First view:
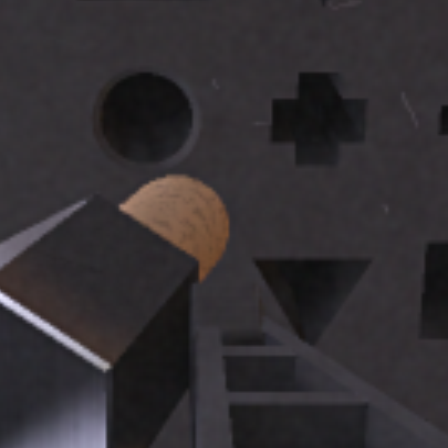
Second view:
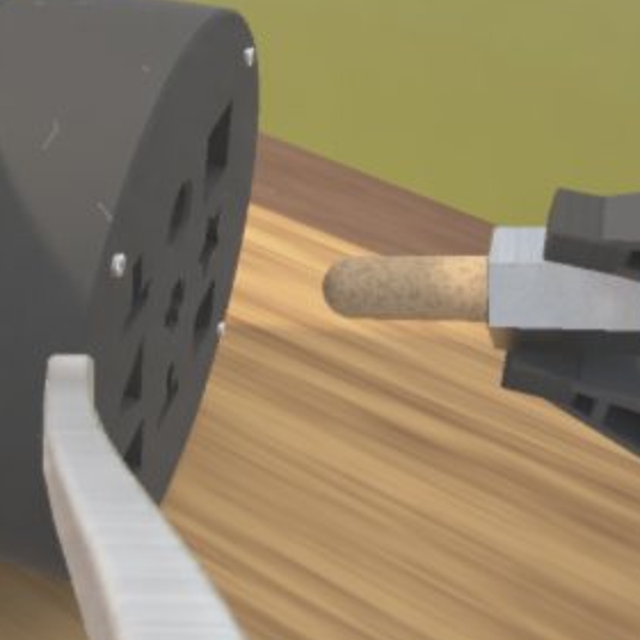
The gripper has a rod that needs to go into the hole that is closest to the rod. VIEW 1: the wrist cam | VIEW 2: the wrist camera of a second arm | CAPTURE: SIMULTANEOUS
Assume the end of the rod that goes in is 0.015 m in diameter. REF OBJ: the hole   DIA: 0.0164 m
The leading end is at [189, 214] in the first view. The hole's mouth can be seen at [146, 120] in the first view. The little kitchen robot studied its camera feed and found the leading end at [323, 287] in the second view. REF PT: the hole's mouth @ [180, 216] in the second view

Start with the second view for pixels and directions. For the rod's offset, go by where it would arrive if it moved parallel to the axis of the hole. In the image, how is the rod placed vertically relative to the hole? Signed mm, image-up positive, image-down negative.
-9.1 mm
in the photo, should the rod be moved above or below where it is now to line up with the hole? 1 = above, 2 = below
1
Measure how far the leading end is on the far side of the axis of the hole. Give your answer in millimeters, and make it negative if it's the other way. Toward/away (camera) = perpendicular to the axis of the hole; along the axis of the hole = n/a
+0.2
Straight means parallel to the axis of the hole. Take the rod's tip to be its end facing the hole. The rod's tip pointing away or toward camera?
away
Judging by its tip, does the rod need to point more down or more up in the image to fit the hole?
up
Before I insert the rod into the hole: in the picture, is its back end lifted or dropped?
Lifted
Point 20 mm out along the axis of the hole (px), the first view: [142, 148]
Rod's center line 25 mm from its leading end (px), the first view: [137, 268]
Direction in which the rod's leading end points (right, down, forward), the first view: [0.27, -0.35, 0.90]
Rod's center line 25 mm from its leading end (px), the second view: [430, 288]
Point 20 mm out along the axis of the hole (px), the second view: [257, 233]
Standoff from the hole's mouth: 38.6 mm
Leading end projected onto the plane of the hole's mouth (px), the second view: [172, 251]
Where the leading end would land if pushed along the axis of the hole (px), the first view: [188, 150]
